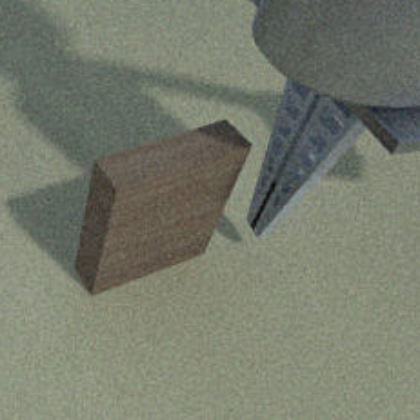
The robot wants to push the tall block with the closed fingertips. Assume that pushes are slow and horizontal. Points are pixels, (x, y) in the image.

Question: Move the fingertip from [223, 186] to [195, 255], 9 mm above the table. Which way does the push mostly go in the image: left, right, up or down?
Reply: down

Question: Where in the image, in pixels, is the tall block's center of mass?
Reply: [155, 212]

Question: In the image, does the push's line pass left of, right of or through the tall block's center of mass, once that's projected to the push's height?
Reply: Right of it

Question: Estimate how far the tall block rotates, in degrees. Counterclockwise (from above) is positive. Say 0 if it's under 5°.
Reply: -20
